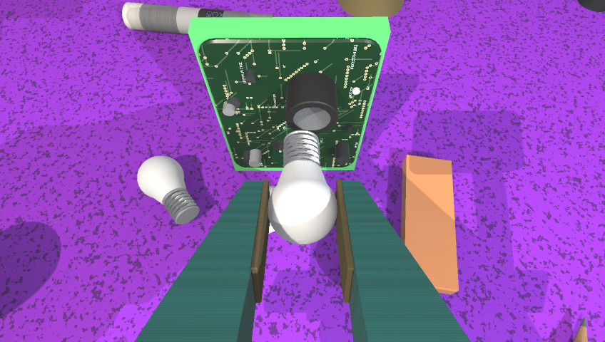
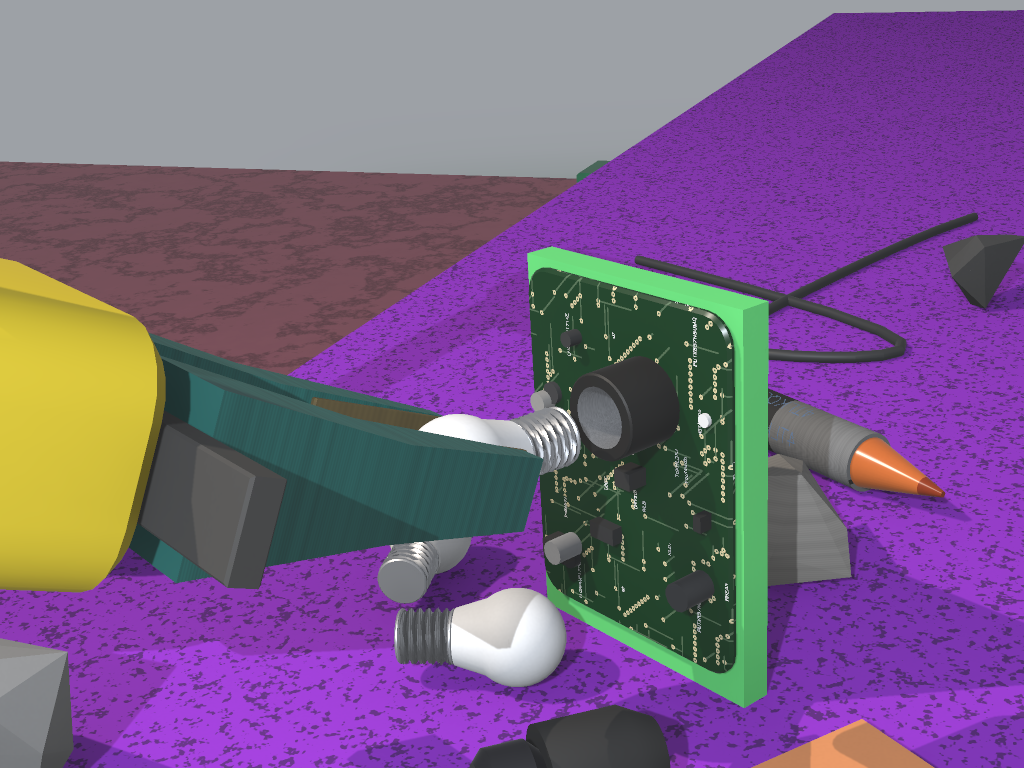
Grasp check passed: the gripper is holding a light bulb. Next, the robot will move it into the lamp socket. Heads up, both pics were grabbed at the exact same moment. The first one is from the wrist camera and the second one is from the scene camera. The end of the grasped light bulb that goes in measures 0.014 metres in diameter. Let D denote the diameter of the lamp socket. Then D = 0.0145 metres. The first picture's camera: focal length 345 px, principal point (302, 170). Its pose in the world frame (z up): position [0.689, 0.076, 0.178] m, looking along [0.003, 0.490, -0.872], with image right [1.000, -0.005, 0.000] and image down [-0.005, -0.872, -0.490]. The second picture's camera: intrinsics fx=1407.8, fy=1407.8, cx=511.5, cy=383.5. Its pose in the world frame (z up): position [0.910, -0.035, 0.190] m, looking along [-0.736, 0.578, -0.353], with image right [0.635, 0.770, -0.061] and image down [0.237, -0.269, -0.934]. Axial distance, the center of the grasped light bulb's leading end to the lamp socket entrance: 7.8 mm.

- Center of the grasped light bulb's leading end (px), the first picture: (301, 140)
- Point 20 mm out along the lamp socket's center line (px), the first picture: (312, 163)
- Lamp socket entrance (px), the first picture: (311, 119)
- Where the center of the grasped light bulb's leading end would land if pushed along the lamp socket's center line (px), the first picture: (301, 124)
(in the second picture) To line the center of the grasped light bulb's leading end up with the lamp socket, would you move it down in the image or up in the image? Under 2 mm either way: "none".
none
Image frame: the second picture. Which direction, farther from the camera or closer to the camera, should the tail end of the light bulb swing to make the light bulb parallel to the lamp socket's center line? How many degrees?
Farther, 2 deg
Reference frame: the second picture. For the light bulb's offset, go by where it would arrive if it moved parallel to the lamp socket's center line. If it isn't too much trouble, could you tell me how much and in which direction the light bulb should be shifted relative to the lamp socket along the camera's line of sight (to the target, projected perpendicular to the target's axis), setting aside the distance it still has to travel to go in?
5.1 mm toward the camera
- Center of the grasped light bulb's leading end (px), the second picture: (561, 435)
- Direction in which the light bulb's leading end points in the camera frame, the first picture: [-0.02, -0.85, 0.53]
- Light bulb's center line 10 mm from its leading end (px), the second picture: (527, 446)
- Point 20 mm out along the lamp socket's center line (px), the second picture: (530, 444)
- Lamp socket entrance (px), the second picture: (599, 417)
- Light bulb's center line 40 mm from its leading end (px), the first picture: (303, 239)
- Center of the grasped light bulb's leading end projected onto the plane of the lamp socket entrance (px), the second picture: (587, 425)
